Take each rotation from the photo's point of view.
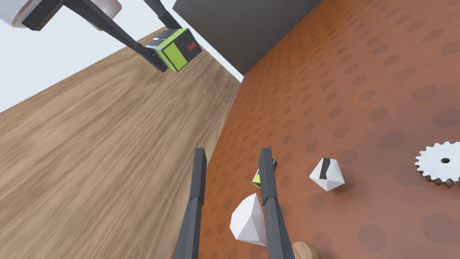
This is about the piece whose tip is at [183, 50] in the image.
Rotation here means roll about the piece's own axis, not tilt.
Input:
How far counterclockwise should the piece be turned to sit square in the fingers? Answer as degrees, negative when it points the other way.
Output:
+10
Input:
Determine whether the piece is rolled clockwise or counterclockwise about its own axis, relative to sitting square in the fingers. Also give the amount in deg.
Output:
Clockwise, 10°
